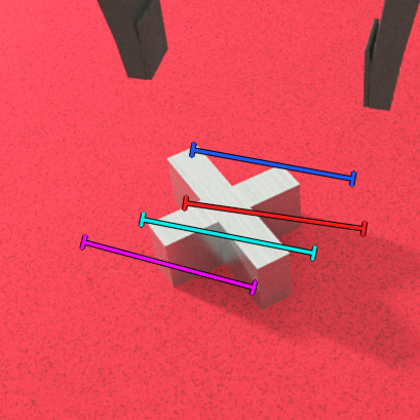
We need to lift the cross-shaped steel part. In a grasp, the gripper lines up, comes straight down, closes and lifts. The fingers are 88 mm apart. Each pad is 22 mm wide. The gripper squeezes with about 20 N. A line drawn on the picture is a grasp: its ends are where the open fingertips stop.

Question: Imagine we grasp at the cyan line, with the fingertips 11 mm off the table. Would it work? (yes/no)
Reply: yes
